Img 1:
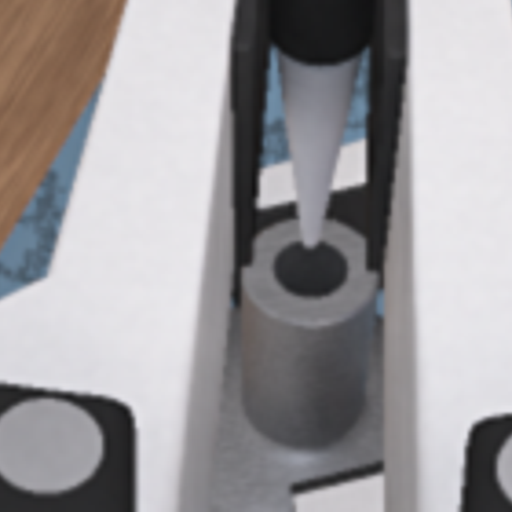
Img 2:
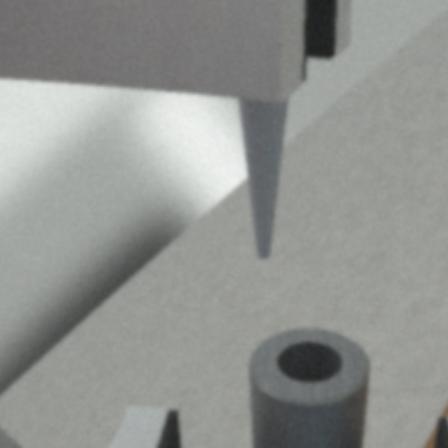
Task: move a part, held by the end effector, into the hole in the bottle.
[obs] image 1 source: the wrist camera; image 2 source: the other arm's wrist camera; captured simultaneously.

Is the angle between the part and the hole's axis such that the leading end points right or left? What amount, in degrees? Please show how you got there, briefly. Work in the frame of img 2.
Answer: Leading end at (263, 255)
10 mm back along its center line: (263, 164)
If it were straight, that would be at (263, 164)
The difference has a component of 0.3 px right
At about 10.59 px/mm, that's 0.3 / 10.59 = 0.0 mm
Its tail end leans asin(0.0 / 10) = 0° that way
=> 0°
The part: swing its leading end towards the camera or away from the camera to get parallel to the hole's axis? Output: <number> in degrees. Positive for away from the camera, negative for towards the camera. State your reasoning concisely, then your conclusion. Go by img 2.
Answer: If it were straight, the part would be seen about 59° from end-on
It's seen about 60° from end-on
Its tail end leans 60 - 59 = 1° away from the camera, so its leading end points towards the camera
=> 1
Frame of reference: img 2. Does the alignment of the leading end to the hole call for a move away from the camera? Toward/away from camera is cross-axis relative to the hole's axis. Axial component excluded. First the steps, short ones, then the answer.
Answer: Img 2: leading end at (263, 255), hole at (309, 361)
Img 1: leading end at (310, 240), hole at (310, 268)
Let g be the gap along the axis, d the offset away from img 2's camera, and s the offset to the right in img 2
s ≈ -4.8 mm
In img 2 it looks 10.5 mm out along the axis: 0.78 g + 0.63 d + 0.02 s = 10.5
In img 1 it looks -0.2 mm across the axis (right is positive): -0.94 d - 0.34 s = -0.2
Solving: g = 12.0 mm, d = 1.9 mm
=> No
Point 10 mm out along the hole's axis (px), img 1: (314, 208)
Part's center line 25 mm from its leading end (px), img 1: (319, 47)
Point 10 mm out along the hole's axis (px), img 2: (311, 283)
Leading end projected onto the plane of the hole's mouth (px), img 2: (265, 350)
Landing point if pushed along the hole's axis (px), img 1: (306, 312)
